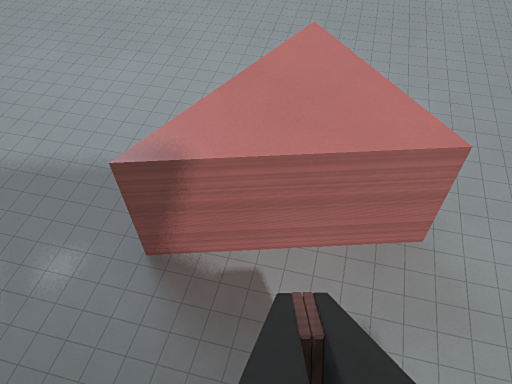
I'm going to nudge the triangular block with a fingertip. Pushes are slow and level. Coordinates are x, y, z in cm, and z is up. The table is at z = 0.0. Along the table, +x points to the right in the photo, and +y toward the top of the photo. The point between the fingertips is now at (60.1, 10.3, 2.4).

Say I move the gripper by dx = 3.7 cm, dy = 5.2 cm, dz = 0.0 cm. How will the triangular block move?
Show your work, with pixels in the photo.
The push goes from (301, 315) to (405, 161).
In the photo, it goes mostly up.
The center of mass is at (296, 153). Projected to the push's height, it's at (297, 149).
The push's line passes right of the center of mass.
Pushing up, right of the center of mass, turns it counterclockwise.
Answer: It slides, and turns counterclockwise by about 25° (seen from above).
